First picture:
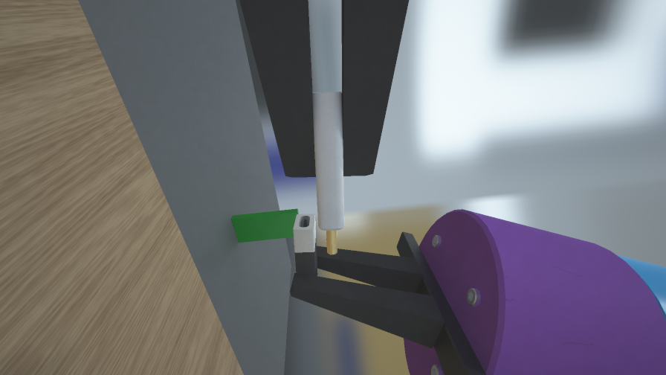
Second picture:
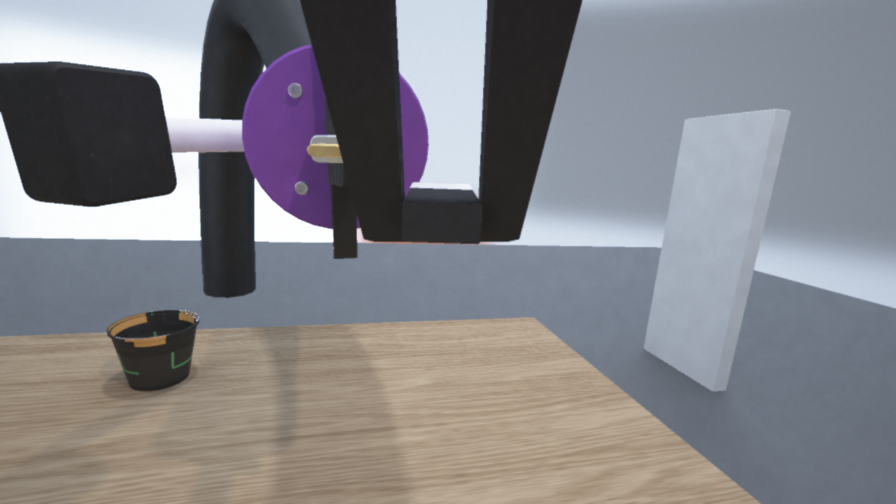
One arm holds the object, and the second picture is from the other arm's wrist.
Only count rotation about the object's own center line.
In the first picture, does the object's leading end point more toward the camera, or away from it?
away
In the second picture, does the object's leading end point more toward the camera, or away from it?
toward
